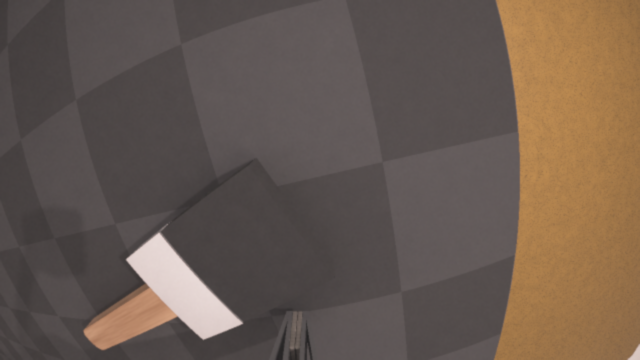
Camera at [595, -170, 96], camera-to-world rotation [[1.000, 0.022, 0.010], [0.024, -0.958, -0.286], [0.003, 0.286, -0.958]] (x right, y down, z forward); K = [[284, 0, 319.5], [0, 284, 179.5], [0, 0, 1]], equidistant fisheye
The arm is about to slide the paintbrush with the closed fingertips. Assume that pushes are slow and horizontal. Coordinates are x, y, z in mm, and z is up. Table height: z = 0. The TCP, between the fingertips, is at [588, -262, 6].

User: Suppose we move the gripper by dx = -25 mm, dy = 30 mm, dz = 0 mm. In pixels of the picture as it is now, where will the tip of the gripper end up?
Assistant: [234, 263]

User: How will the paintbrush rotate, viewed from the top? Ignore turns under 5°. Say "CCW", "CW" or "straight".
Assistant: CCW
